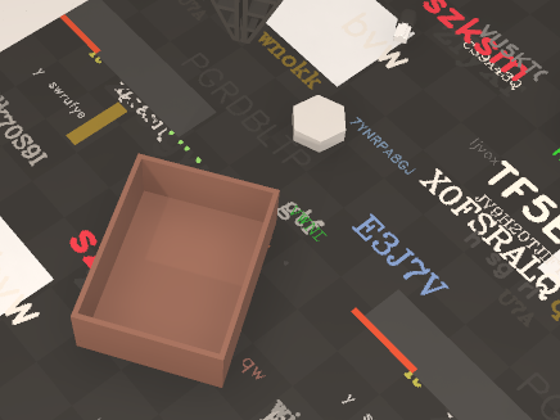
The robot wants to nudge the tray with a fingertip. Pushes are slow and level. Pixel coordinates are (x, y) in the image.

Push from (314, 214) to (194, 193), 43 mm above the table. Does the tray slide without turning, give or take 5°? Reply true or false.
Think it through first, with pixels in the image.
In the image, it goes mostly left.
The center of mass is at (179, 271). Projected to the push's height, it's at (178, 254).
The push's line passes above the center of mass.
Pushing left, above the center of mass, turns it counterclockwise.
Answer: false
